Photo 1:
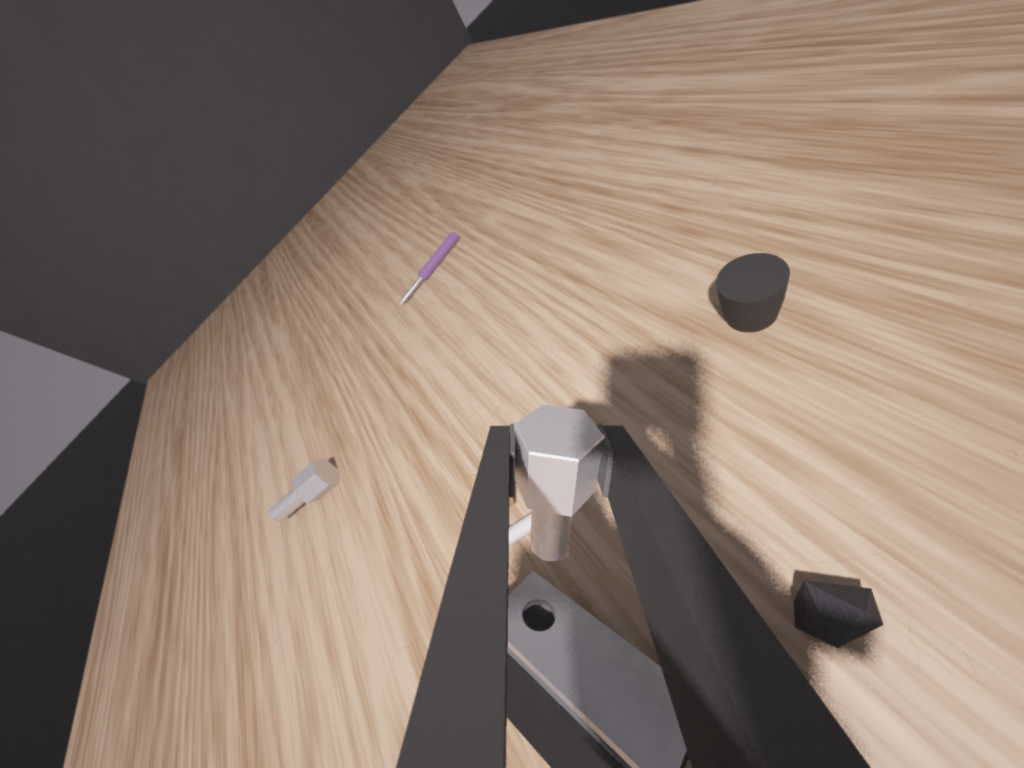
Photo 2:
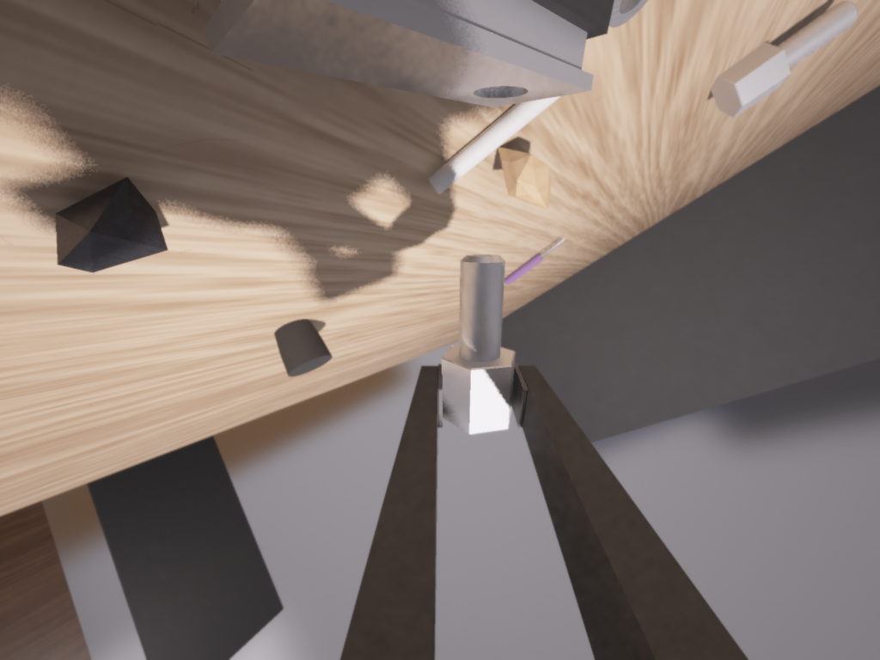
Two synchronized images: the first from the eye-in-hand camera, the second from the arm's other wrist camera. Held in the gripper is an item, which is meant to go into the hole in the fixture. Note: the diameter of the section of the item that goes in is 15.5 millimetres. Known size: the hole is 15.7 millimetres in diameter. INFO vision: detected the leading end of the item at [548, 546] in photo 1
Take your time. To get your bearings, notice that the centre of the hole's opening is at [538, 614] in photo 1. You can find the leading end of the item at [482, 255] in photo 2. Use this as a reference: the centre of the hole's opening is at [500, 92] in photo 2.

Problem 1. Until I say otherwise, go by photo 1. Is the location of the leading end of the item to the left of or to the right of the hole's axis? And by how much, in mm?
Right, 3.1 mm
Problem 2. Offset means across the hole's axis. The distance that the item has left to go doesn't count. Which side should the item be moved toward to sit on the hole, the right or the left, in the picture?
left
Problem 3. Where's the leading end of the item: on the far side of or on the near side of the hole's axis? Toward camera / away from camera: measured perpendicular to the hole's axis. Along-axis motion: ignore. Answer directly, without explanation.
Near side
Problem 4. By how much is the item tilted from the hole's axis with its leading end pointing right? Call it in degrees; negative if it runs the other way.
-1
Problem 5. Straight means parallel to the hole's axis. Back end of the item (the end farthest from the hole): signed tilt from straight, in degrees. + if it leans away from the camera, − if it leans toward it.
-10°
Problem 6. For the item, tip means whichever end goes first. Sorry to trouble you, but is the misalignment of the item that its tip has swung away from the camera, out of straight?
Yes
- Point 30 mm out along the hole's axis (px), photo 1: [540, 567]
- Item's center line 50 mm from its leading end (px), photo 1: [556, 456]
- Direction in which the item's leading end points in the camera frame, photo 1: [0.00, 0.84, 0.54]
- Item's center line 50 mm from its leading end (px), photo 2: [478, 387]
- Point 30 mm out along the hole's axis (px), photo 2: [492, 204]
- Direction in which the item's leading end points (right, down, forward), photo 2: [0.00, -0.96, -0.29]
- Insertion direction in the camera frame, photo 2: [0.00, -0.89, -0.45]
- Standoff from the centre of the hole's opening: 46.2 mm
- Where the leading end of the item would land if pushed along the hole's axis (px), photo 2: [492, 89]
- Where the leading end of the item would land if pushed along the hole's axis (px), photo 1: [545, 621]
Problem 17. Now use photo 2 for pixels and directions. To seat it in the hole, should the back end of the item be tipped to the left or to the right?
left
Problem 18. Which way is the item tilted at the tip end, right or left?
Left
